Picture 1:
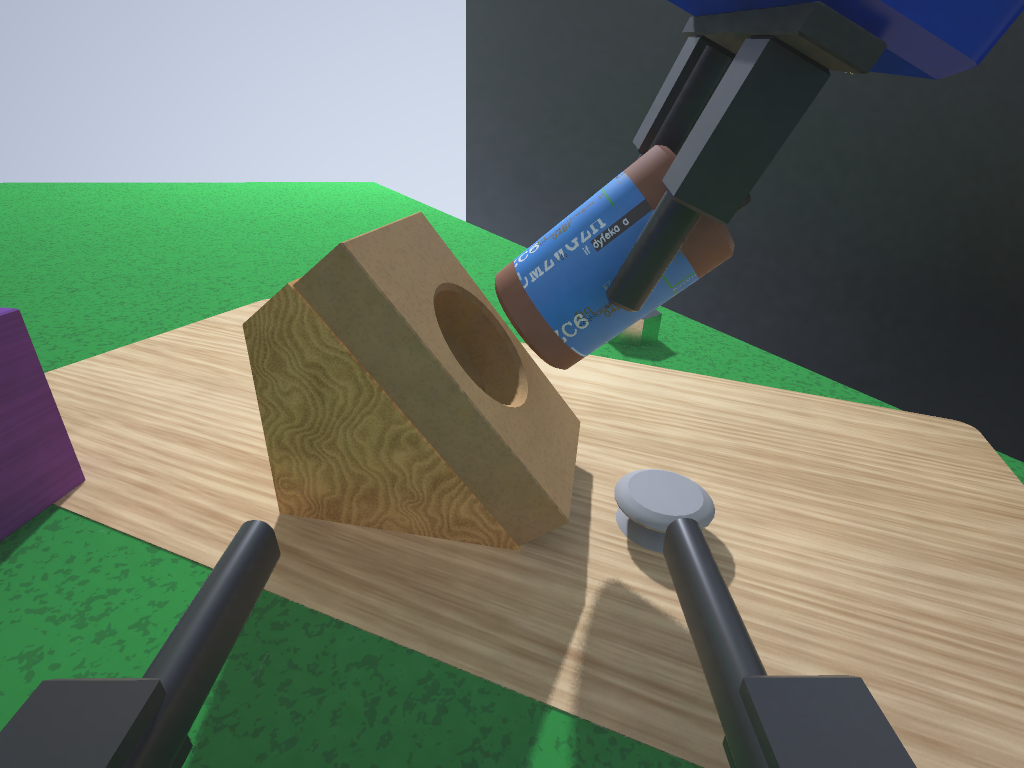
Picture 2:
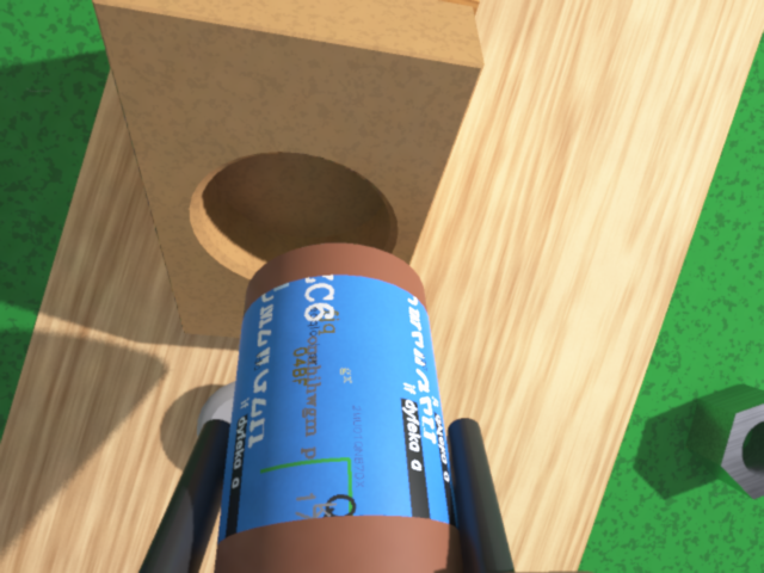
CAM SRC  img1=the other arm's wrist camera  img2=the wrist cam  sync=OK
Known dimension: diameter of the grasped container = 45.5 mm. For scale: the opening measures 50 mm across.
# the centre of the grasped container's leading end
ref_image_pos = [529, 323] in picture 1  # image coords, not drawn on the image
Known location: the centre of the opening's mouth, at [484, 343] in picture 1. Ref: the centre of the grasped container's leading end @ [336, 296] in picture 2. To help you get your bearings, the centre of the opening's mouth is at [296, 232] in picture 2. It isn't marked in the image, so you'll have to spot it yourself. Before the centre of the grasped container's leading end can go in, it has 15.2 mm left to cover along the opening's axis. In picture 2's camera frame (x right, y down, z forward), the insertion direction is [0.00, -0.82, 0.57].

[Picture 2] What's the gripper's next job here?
Swing the grasped container's tail end 3° left and 2° farther from the camera, pivoting on its leading end. Move the grasped container 11.9 mm left and 5.8 mm closer to the camera. Then guide it straight in.
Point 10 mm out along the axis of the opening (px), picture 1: [504, 329]
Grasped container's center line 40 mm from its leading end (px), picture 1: [616, 259]
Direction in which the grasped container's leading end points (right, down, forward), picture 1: [-0.77, 0.54, 0.34]
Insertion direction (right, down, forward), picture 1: [-0.78, 0.49, 0.39]
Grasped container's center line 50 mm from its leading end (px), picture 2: [339, 497]
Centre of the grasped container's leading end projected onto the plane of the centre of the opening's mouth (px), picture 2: [339, 250]
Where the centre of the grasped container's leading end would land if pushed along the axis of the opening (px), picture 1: [499, 343]
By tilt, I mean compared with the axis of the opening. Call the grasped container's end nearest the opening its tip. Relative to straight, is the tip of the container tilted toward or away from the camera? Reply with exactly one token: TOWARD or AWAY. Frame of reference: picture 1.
TOWARD
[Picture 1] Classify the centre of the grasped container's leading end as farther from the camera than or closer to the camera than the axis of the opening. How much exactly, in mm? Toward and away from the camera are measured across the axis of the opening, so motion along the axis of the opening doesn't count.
Farther, 12.8 mm
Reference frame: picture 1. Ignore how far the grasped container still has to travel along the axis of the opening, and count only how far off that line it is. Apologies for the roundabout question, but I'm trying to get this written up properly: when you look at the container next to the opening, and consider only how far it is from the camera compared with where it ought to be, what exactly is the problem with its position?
It's too far from the camera
